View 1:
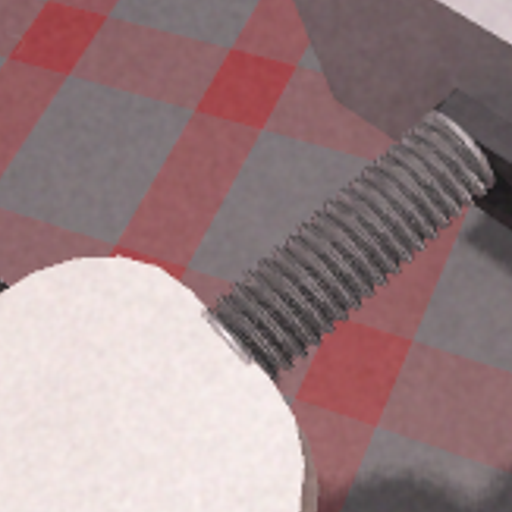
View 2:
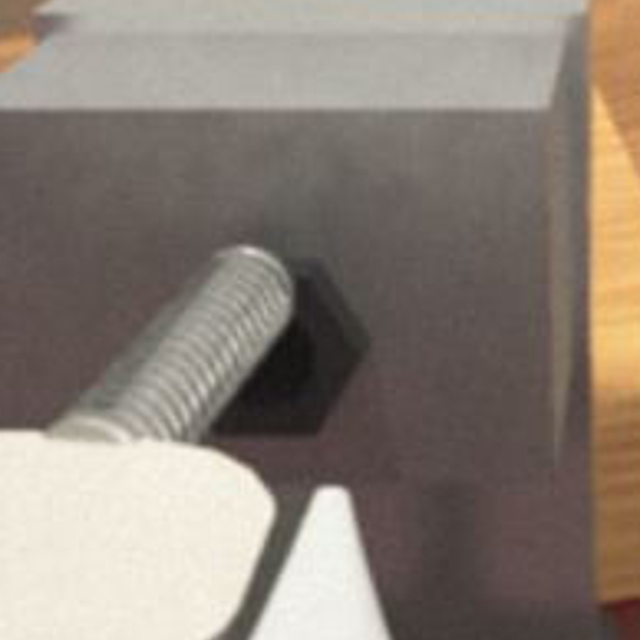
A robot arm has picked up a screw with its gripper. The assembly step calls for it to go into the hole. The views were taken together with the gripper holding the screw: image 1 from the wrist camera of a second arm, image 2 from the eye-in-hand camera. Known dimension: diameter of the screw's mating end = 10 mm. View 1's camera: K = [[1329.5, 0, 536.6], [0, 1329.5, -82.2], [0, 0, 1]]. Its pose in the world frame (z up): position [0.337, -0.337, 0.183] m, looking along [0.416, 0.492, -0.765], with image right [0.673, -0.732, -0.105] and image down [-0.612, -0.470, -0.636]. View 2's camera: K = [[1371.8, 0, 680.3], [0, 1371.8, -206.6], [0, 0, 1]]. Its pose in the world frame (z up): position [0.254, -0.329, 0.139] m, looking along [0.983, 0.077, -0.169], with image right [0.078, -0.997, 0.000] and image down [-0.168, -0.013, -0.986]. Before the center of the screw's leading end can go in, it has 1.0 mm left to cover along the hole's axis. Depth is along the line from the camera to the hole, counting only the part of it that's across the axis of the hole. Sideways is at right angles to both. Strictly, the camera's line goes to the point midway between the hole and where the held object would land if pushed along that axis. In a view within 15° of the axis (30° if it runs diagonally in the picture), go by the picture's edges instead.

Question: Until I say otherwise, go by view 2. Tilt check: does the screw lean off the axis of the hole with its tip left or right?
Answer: Right
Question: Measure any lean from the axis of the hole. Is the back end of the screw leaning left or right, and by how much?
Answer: Left, 6.5°
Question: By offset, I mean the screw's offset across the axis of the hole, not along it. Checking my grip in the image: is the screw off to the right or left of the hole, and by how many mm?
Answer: Left, 4.3 mm
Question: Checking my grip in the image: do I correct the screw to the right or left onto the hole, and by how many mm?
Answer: Right, 4.3 mm
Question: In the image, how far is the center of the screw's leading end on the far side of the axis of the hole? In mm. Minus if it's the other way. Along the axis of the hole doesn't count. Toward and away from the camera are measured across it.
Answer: -6.3
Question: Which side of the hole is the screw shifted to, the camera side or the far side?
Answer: The camera side, 6.3 mm.
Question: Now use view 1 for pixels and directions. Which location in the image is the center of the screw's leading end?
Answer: x=462, y=147
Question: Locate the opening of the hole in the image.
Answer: x=484, y=180
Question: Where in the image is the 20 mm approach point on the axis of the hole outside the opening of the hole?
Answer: x=353, y=333
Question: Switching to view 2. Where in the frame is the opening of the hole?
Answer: x=261, y=358
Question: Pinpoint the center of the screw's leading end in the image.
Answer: x=247, y=292
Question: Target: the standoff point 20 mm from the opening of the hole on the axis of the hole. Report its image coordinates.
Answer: x=190, y=494
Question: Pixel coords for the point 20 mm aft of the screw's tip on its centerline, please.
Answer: x=144, y=413
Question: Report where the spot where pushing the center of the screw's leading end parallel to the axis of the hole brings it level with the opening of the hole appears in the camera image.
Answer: x=251, y=287
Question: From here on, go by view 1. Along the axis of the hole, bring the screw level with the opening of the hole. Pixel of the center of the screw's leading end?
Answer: x=468, y=140
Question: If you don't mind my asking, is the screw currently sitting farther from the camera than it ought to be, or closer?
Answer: closer
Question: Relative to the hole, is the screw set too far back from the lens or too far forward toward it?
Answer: Too far forward toward the lens, 6.5 mm.
